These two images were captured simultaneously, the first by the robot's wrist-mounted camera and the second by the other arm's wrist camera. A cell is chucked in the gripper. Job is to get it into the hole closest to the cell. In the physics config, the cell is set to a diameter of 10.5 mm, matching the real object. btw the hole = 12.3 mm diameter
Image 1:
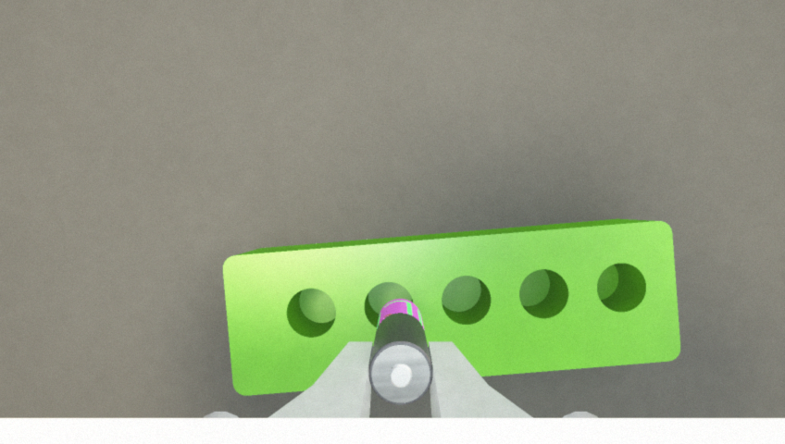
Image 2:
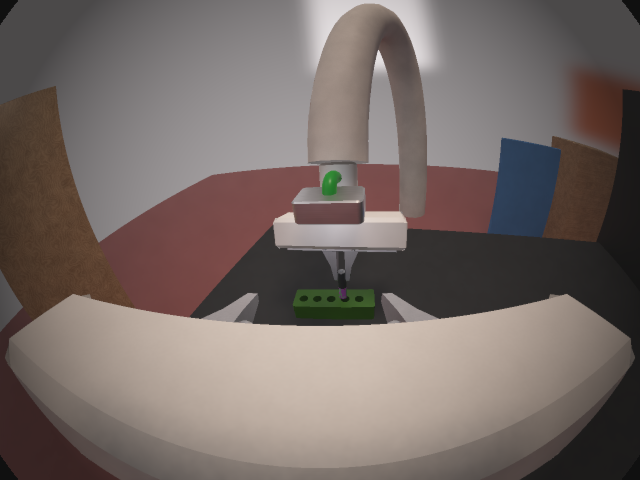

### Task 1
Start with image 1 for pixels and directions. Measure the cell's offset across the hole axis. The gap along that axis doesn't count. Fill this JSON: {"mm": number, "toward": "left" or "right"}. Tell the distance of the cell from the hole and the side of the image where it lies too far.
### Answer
{"mm": 2.8, "toward": "right"}
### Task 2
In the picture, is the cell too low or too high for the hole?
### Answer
It's too low in the picture.
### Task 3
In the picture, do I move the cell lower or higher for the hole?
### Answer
Move it higher in the picture.
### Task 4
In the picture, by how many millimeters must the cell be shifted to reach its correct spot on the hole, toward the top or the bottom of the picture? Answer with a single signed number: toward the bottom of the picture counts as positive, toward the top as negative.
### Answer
-2.9 mm
